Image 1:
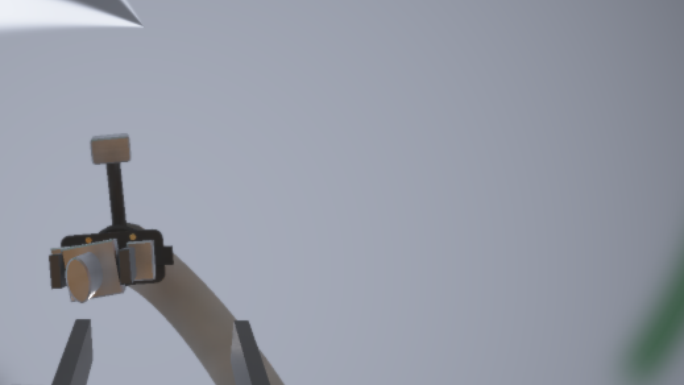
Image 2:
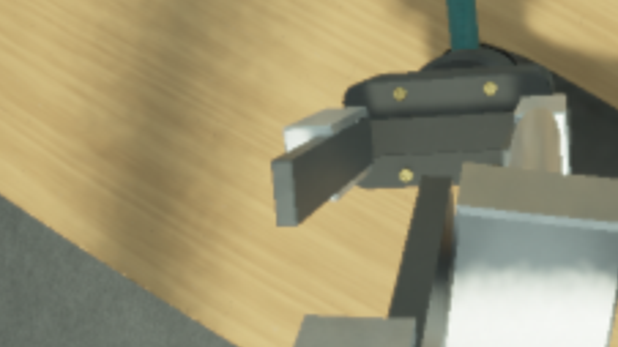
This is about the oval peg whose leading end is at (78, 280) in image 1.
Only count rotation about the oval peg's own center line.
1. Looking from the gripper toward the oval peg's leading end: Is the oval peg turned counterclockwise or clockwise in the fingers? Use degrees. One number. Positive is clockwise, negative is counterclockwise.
6
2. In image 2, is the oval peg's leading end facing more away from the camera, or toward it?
away
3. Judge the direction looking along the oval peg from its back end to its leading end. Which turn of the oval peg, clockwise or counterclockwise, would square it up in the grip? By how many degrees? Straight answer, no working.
counterclockwise, 6°
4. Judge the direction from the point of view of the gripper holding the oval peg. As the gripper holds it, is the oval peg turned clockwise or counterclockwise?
clockwise
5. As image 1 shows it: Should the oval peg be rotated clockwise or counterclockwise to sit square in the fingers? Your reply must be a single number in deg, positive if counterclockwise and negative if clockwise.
-6
